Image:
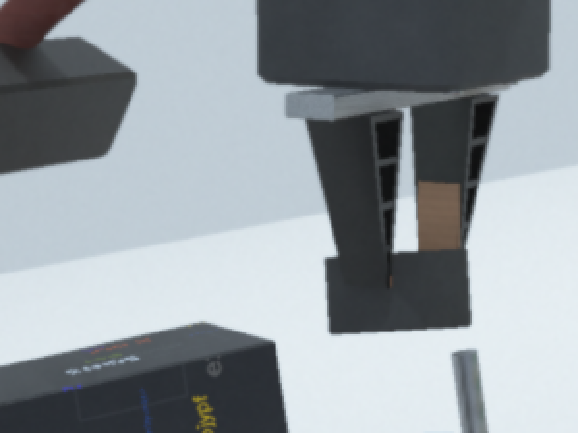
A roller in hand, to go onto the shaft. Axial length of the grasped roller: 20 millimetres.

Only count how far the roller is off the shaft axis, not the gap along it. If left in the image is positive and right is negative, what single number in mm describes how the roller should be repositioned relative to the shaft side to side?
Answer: -16 mm
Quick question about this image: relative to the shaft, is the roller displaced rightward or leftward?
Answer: It's displaced leftward.
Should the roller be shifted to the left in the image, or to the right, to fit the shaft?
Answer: It should be shifted to the right.
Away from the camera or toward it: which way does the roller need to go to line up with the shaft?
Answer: toward
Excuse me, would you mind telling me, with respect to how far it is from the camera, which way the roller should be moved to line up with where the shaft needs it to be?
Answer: Nearer the camera
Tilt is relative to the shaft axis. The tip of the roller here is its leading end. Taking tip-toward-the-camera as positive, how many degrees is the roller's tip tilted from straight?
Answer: 10.9 degrees
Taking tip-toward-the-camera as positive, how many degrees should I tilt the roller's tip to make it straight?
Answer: -10.9 degrees
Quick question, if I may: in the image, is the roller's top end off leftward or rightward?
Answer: It is off 4.2° rightward.
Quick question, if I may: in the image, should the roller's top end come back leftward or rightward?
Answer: It should come back 4.2° leftward.
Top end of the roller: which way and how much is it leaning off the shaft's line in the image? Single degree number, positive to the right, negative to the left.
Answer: 4.2°
